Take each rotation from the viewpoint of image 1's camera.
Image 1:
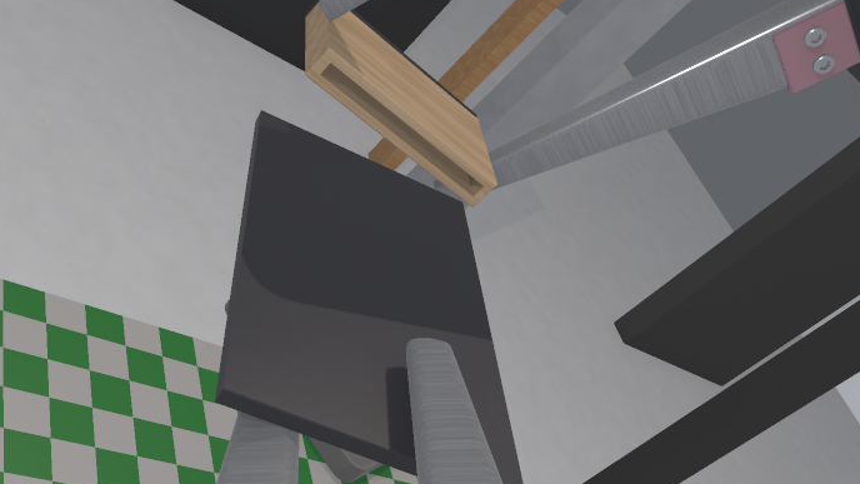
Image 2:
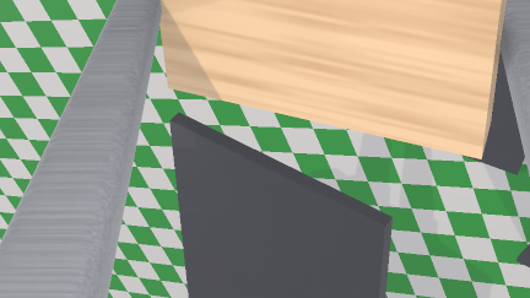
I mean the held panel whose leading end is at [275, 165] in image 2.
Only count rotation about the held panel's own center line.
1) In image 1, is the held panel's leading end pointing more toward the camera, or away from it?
away
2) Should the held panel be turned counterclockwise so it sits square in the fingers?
yes
